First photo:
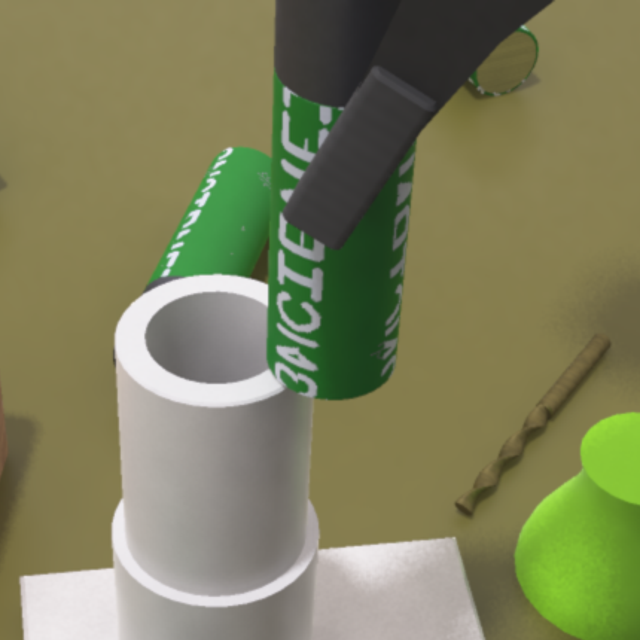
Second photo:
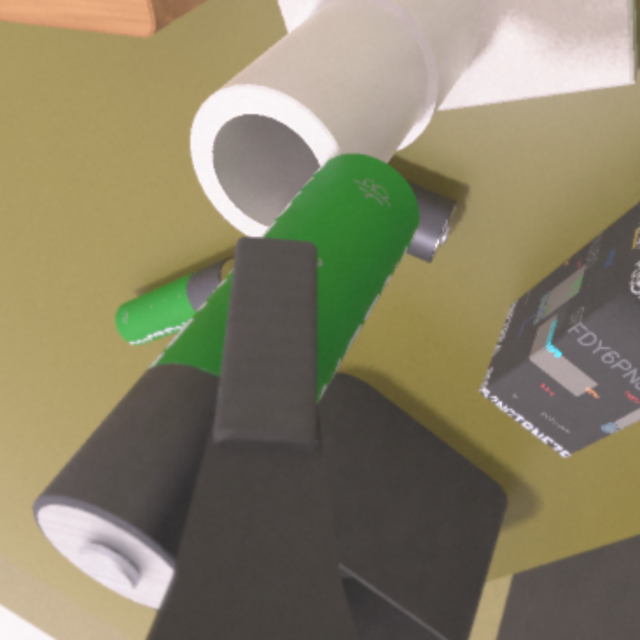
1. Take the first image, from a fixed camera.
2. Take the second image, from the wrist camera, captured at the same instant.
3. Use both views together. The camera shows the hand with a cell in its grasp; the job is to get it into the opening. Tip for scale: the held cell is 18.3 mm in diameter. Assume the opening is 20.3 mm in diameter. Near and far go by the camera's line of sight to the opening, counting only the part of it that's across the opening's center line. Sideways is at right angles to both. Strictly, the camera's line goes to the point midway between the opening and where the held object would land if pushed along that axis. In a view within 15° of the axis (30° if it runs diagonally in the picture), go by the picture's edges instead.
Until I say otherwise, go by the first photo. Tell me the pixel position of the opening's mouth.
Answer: [215, 336]
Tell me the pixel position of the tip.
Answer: [331, 358]
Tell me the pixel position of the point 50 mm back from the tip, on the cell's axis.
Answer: [349, 45]
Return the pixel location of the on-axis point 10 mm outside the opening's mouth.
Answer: [216, 281]
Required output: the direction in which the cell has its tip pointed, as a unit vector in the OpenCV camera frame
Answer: [-0.03, 0.69, 0.73]
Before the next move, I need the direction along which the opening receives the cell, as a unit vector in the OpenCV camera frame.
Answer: [-0.03, 0.69, 0.73]
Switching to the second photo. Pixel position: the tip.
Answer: [364, 207]
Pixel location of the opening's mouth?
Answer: [267, 175]
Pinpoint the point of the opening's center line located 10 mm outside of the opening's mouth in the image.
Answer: [237, 207]
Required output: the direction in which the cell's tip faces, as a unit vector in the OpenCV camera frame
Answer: [0.38, -0.66, 0.64]
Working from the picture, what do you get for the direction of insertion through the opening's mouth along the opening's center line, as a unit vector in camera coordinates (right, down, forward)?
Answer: [0.38, -0.66, 0.64]
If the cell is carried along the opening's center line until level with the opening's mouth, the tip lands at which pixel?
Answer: [364, 206]
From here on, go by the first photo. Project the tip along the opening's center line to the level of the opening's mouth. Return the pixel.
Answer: [331, 359]
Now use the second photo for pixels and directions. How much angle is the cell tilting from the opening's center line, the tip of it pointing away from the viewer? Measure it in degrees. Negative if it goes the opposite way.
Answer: 0
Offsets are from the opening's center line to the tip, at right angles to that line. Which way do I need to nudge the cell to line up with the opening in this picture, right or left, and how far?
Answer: Left, 14.8 mm
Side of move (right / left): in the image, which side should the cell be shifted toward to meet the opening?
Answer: Left
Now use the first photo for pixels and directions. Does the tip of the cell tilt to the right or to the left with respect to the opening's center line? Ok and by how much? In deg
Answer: 0 degrees
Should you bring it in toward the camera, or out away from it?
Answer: Out away from it
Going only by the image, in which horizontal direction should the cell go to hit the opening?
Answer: Leftward
